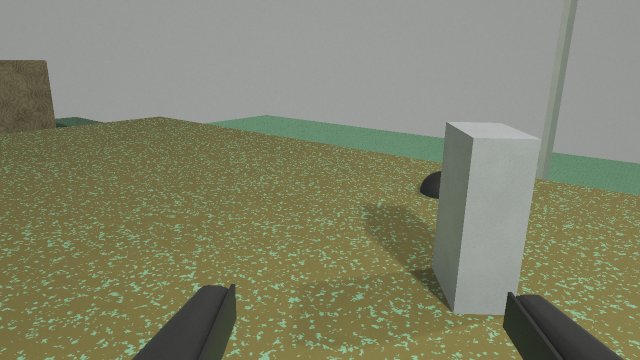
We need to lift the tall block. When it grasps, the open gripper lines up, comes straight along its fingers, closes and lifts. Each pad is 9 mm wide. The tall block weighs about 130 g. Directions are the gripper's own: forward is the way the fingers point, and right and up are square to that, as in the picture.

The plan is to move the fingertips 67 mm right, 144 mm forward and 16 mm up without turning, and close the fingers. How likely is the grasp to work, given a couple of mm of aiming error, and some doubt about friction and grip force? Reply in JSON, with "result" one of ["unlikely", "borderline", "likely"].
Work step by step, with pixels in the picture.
Open fingertips: (417, 132) and (533, 134)
Their height above the table: 90 mm
Way in: clear.
The fingers overlap it by 30 mm from their tips.
Width at the pads: 31 mm
Once gripped, the pads press on it head-on.
Weight: about 130 g
Center of mass: (478, 213)
The pads can hold that.
Answer: {"result": "likely"}

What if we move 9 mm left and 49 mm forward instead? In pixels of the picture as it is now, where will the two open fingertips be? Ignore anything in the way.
(240, 221) and (422, 226)
